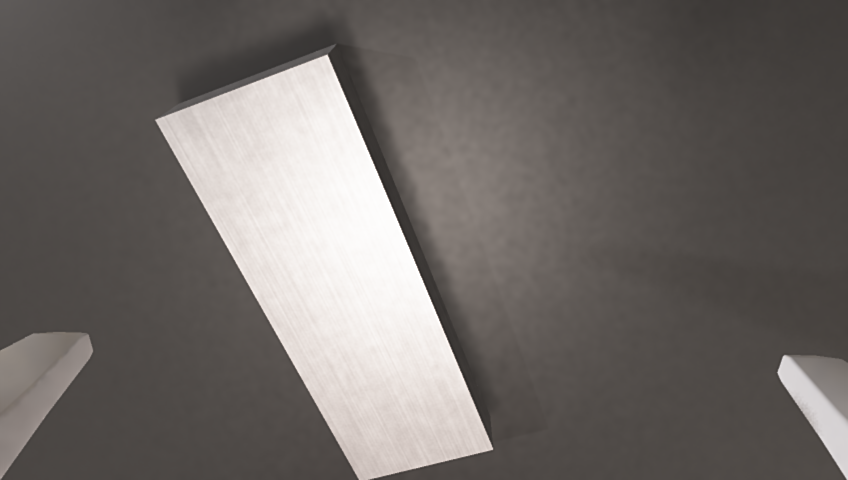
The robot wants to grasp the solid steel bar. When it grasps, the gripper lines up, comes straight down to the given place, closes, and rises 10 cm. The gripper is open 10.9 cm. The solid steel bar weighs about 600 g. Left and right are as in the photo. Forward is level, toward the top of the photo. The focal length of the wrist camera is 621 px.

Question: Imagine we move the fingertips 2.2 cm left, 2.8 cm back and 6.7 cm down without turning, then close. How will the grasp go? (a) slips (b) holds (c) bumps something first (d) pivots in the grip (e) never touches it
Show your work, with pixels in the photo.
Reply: Open fingertips: [160, 279] and [555, 290]
Their height above the table: 0.7 cm
Way in: clear.
The fingers overlap it by 0.8 cm from their tips.
Width at the pads: 4.7 cm
Once gripped, the pads press on it about 20° from head-on.
Weight: about 600 g
Center of mass: [350, 292], 0.2 cm horizontally from the middle of where it's gripped
The pads can hold that.
Answer: b
